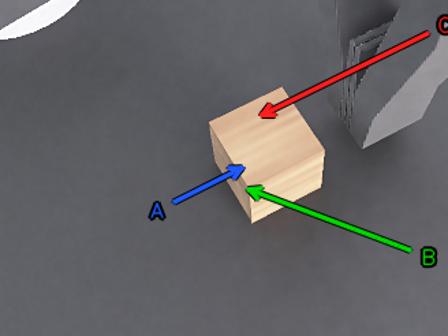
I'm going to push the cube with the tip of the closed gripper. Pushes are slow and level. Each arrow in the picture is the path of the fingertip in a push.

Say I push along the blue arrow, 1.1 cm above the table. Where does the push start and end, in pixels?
From [174, 201] to [241, 168]

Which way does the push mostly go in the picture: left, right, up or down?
right

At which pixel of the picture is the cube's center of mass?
[266, 155]

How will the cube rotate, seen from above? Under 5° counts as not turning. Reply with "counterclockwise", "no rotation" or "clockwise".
no rotation
